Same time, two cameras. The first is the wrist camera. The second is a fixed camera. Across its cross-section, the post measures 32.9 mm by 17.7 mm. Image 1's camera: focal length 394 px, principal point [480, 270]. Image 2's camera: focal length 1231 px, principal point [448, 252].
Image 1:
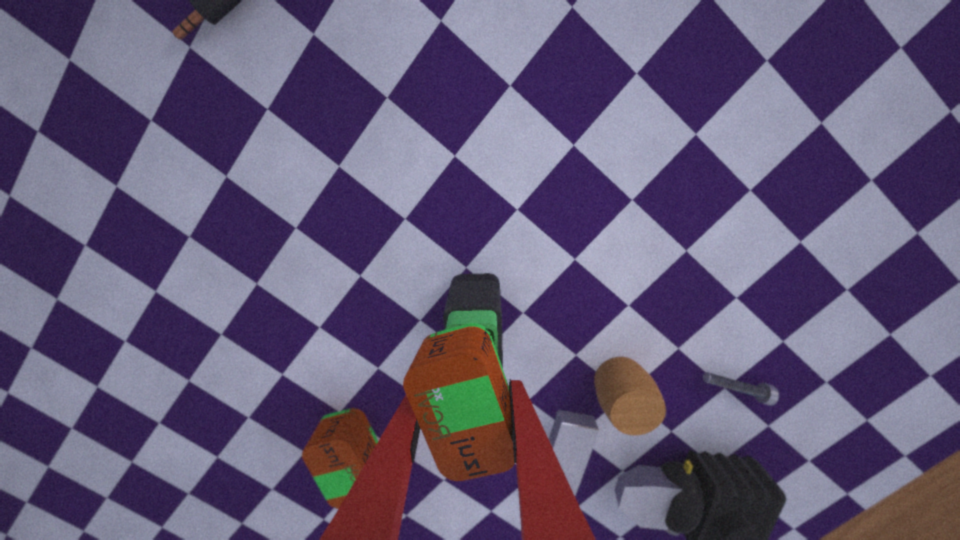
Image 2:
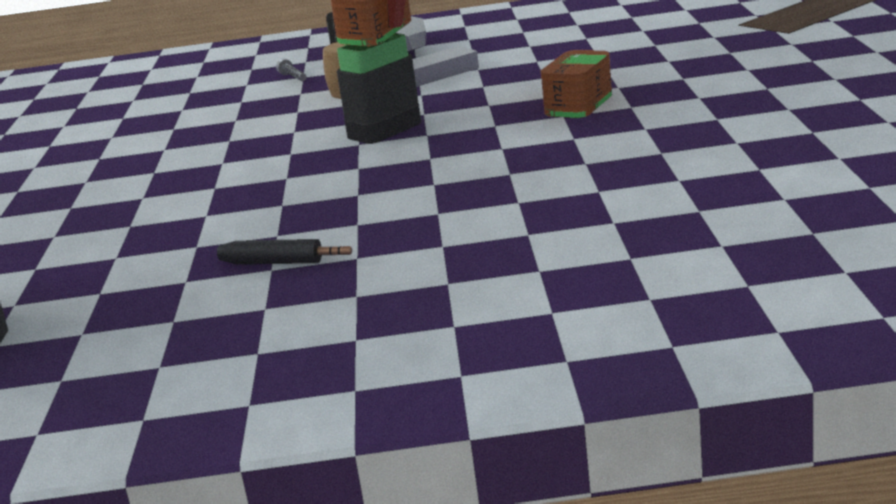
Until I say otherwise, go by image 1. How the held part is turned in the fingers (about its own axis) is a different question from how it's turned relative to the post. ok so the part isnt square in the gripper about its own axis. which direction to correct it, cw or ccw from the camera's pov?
cw

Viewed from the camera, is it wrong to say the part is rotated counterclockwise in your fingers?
No

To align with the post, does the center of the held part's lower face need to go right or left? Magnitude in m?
right, 0.0009 m

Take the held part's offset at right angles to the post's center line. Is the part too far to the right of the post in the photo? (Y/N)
N

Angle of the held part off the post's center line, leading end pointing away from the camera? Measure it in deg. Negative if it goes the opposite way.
3

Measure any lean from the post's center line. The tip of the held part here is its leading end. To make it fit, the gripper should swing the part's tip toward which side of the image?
Left

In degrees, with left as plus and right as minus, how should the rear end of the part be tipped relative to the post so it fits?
-4°

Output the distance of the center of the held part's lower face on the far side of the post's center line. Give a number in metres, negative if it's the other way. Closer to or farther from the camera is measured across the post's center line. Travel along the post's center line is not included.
0.0026

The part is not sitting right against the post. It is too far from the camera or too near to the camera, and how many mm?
Too far from the camera, by 2.6 mm.

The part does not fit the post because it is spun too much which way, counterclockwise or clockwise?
counterclockwise

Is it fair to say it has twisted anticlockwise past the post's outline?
Yes
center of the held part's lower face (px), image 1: [469, 379]
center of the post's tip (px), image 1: [473, 365]
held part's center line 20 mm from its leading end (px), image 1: [461, 415]
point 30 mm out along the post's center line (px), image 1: [469, 424]
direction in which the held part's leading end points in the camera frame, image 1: [0.09, -0.27, 0.96]
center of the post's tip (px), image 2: [371, 41]
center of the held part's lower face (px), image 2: [375, 31]
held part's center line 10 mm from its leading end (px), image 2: [372, 11]
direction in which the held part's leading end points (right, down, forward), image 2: [0.11, 0.86, 0.49]
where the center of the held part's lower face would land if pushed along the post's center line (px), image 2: [376, 40]
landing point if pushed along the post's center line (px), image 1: [470, 371]

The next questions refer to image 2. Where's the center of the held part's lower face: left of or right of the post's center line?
right
